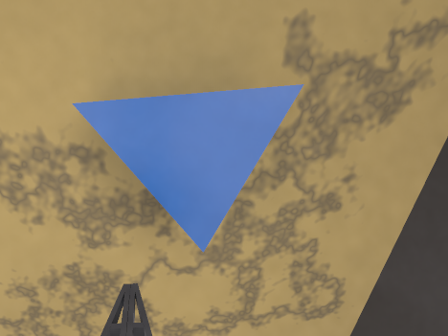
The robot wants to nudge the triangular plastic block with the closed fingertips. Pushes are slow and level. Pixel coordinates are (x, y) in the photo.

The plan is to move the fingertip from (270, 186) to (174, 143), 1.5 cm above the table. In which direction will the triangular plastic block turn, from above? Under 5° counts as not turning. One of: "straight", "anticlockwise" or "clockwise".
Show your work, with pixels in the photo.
In the photo, it goes mostly left.
The center of mass is at (184, 148).
The push's line passes through the center of mass.
Pushing left, through the center of mass, slides it with almost no turn.
Answer: straight
